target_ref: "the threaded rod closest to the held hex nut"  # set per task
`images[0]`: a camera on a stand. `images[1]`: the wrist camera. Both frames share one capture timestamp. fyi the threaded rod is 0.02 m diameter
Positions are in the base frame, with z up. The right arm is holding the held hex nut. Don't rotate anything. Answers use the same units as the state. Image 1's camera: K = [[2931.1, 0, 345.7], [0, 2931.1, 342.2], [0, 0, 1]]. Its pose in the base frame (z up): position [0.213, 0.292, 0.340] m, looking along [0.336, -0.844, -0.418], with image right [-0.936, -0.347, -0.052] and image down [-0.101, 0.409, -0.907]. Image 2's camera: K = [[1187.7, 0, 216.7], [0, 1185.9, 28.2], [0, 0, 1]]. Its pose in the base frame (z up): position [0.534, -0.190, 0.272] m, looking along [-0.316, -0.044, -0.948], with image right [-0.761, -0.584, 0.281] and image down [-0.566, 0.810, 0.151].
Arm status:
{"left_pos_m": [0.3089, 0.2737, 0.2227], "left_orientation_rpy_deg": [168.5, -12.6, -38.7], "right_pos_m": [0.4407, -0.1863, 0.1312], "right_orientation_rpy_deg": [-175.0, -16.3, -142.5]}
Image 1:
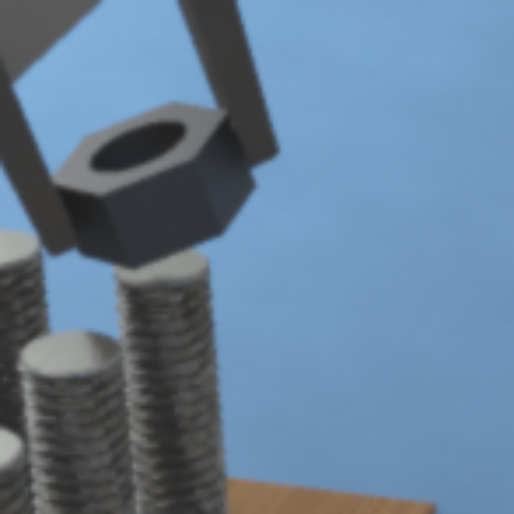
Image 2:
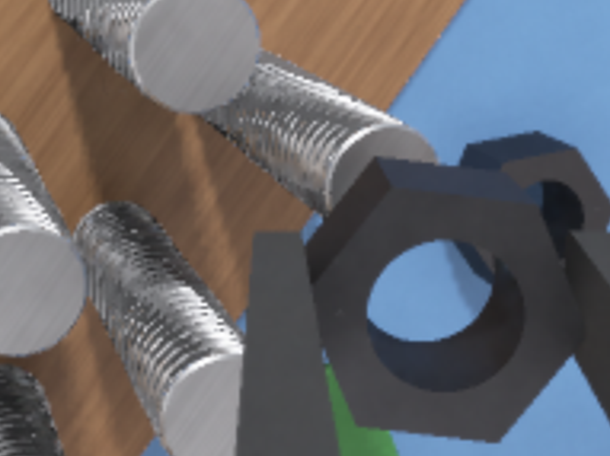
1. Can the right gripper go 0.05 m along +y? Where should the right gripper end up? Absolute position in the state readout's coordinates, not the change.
[0.4407, -0.1363, 0.1312]

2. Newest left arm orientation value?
[168.5, -12.6, -38.7]
